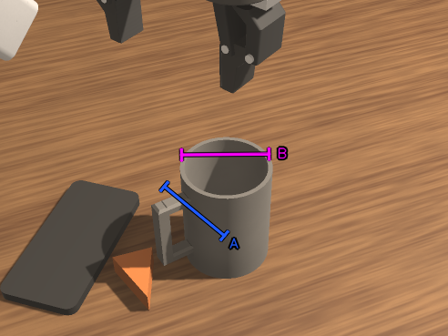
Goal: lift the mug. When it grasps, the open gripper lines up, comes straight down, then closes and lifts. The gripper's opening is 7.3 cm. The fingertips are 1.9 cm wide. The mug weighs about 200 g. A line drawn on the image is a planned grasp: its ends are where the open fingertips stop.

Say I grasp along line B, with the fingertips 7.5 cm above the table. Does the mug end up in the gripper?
No.
